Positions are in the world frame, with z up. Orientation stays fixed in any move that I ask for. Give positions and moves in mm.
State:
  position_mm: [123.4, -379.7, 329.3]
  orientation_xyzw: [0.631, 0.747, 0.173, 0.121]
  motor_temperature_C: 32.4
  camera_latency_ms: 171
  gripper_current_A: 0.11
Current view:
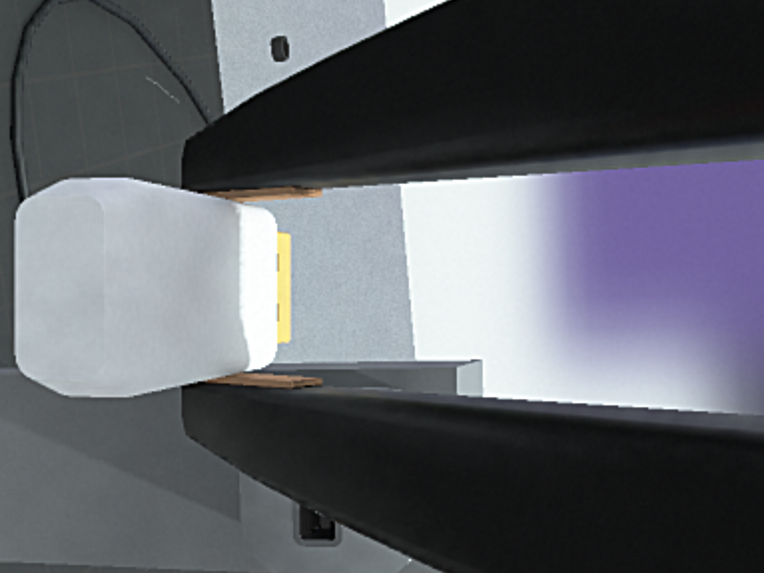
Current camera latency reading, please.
171 ms
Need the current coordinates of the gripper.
[123.4, -379.7, 329.3]
